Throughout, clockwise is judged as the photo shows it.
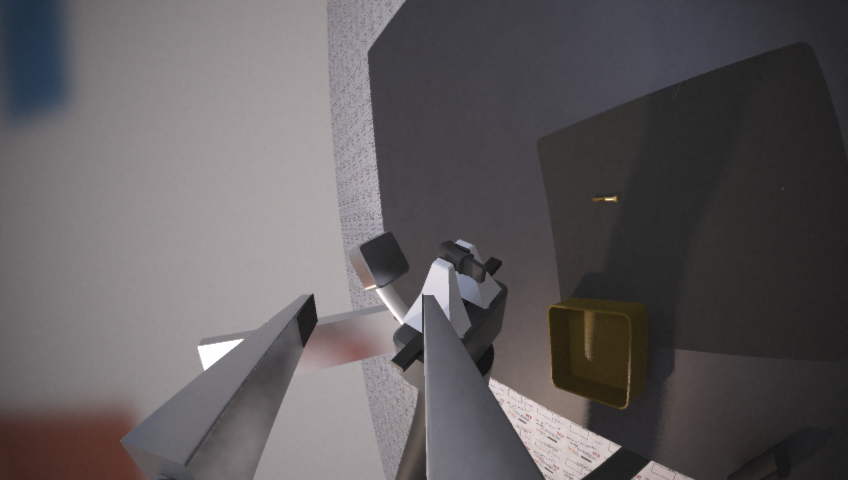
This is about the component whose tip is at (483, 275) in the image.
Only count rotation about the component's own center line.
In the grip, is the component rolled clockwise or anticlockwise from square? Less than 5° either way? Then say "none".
clockwise
